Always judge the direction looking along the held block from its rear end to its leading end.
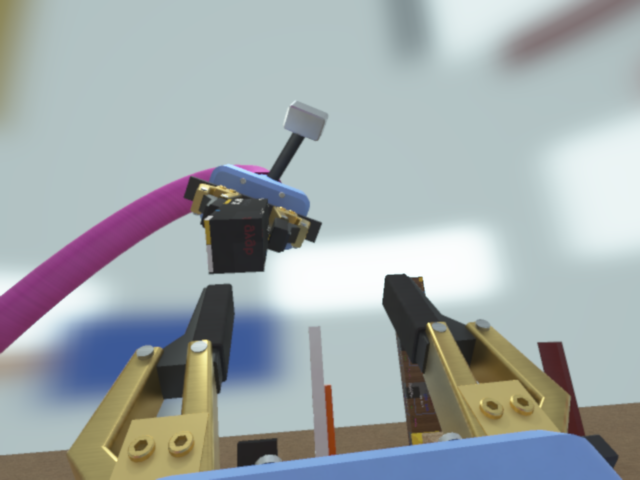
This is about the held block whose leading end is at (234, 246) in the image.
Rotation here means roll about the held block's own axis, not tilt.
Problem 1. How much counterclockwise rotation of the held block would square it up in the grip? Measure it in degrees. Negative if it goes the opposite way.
22
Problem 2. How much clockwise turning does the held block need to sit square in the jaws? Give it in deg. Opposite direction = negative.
-22
